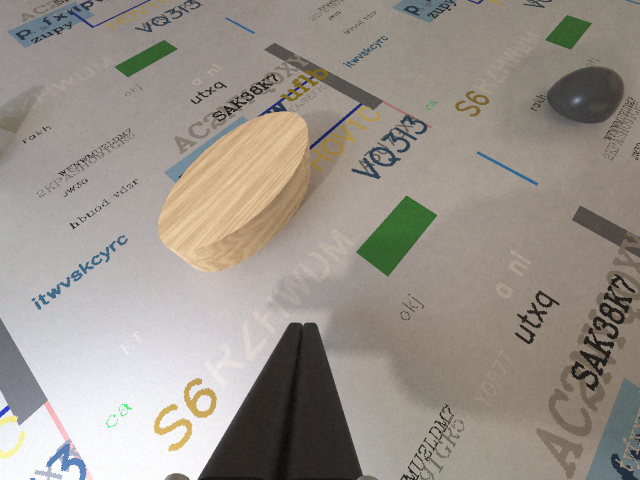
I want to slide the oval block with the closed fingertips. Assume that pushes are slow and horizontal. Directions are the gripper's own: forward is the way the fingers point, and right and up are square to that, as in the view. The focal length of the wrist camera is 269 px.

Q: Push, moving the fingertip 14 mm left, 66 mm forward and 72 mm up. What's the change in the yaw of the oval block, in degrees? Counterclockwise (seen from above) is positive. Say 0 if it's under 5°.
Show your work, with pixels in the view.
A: The push goes from [303, 328] to [284, 152].
In the view, it goes mostly up.
The center of mass is at [247, 189]. Projected to the push's height, it's at [245, 184].
The push's line passes right of the center of mass.
Pushing up, right of the center of mass, turns it counterclockwise.
Answer: 29

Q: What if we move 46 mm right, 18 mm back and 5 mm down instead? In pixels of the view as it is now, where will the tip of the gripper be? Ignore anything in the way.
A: [425, 370]

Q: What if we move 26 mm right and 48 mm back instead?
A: [390, 445]

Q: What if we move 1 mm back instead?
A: [302, 329]

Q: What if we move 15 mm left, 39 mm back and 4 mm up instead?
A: [238, 402]

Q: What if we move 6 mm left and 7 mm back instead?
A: [286, 338]
